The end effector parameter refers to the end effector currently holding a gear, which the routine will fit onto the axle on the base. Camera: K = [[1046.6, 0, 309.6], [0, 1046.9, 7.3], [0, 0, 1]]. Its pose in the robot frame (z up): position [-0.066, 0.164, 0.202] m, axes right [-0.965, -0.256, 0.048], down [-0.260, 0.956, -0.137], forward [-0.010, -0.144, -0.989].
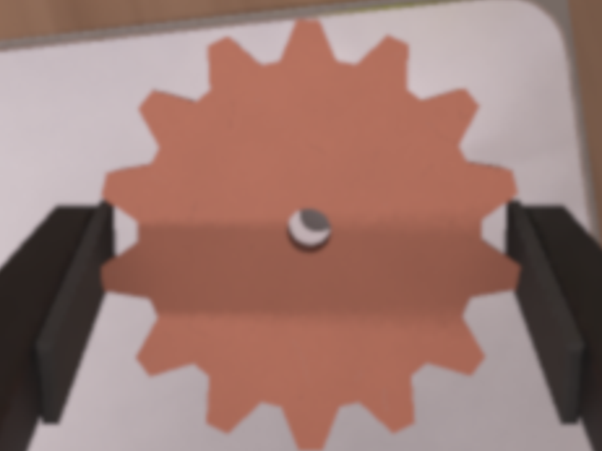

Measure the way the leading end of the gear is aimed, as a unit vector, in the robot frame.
[-0.05, -0.06, -1.00]
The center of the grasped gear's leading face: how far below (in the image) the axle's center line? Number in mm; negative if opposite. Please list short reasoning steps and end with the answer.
Leading end at [310, 222], axle at [317, 213]
Gap along the axis ≈ 4.4 mm
Pushed straight on, it lands at [312, 220]
Its miss has a component of 6.7 px toward the bottom of the picture
Scale that way ≈ 7.35 px/mm
Offset = 6.7 / 7.35 = 0.9 mm
So: 0.9
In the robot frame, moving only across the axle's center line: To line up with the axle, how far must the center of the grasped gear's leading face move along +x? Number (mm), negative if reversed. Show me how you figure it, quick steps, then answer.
Move right ≈ 0.8 mm, along [-0.96, -0.25, 0.11]
Move toward the bottom of the picture ≈ -0.9 mm, along [-0.26, 0.97, -0.01]
x: 0.8 × -0.96 + -0.9 × -0.26 = -0.5 mm
So: -0.5
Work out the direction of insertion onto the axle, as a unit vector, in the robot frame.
[-0.10, -0.04, -0.99]
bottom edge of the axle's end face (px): [317, 232]
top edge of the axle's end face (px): [317, 194]
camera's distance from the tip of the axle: 14.8 cm
